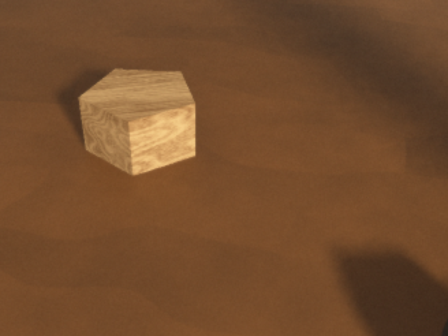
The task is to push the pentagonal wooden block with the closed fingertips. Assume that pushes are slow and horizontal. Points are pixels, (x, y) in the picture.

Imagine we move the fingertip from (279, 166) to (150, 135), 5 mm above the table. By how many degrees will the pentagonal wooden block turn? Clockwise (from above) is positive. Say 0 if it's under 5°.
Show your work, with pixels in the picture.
In the picture, it goes mostly left.
The center of mass is at (141, 118). Projected to the push's height, it's at (142, 134).
The push's line passes through the center of mass.
Pushing left, through the center of mass, slides it with almost no turn.
Answer: 0
